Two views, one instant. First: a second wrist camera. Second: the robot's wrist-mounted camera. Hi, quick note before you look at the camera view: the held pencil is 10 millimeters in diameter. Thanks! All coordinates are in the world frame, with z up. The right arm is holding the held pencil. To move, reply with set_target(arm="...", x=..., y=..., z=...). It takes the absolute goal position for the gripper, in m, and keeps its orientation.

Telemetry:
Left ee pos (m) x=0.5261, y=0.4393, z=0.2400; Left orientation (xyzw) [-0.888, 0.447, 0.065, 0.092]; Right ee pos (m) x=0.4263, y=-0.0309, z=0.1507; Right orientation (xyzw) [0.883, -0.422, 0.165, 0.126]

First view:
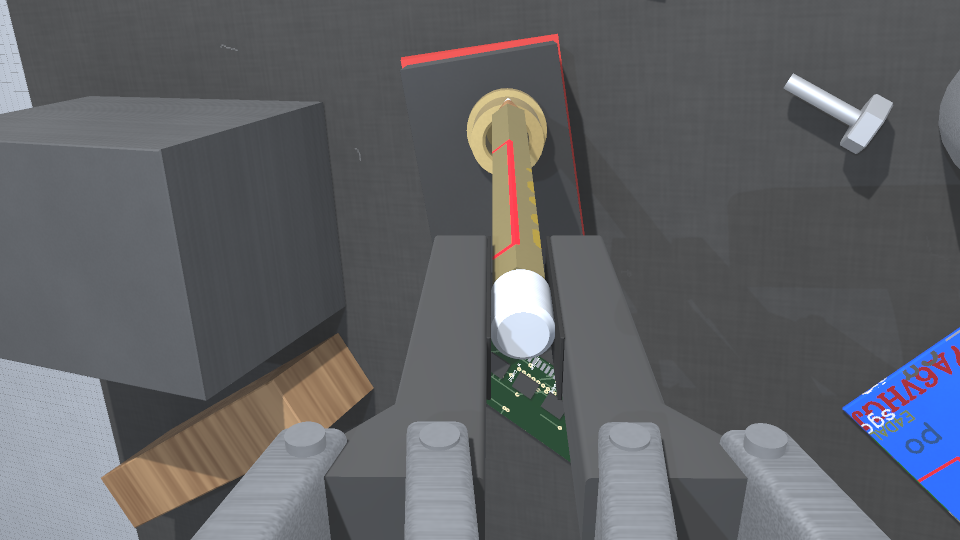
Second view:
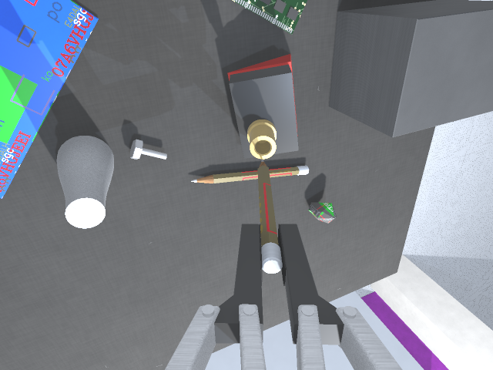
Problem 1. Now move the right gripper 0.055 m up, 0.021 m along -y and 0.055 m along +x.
set_target(arm="right", x=0.4813, y=-0.0519, z=0.2057)
